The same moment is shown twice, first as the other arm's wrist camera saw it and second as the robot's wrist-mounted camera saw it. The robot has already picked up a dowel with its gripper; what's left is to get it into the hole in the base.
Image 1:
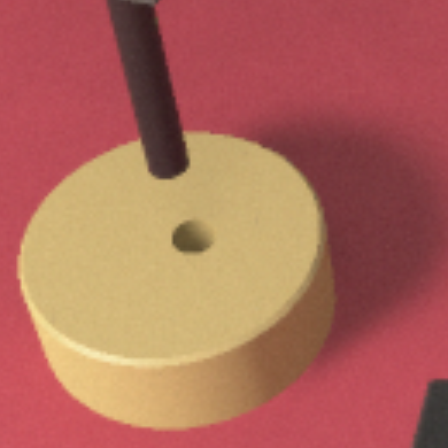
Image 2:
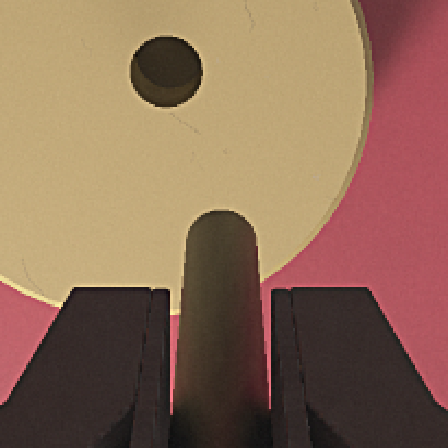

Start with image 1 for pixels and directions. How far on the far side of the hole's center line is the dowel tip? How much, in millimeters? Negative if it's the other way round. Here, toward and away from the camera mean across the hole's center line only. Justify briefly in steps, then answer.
Tip at [168, 164], hole at [194, 236]
Gap along the axis ≈ 36.8 mm
Pushed straight in, it lands at [199, 291]
Its miss has a component of 54.3 px toward the camera
Scale that way ≈ 3.56 px/mm
Offset = 54.3 / 3.56 = 15.3 mm
Answer: -15.3
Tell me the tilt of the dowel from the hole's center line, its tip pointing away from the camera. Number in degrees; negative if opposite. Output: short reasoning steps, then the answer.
Tip at [168, 164]
30 mm back along its center line: [139, 43]
If it were straight, that would be at [140, 43]
The difference has a component of 0.1 px toward the camera
At about 3.63 px/mm, that's 0.1 / 3.63 = 0.0 mm
Its tail end leans asin(0.0 / 30) = 0° that way
Answer: 0
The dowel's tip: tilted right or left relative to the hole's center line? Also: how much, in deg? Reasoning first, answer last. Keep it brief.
Tip at [168, 164]
30 mm back along its center line: [139, 43]
If it were straight, that would be at [140, 43]
The difference has a component of 0.4 px left
At about 5.72 px/mm, that's 0.4 / 5.72 = 0.1 mm
Its tail end leans asin(0.1 / 30) = 0° that way
Answer: 0°
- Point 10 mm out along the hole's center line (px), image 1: [186, 203]
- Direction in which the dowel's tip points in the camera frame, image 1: [0.04, 0.70, 0.71]
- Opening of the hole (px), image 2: [166, 71]
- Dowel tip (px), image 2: [221, 243]
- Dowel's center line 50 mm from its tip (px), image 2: [220, 423]
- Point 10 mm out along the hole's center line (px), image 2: [163, 84]
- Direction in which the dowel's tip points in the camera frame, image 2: [0.00, -0.16, 0.99]
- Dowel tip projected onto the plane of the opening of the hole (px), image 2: [221, 168]
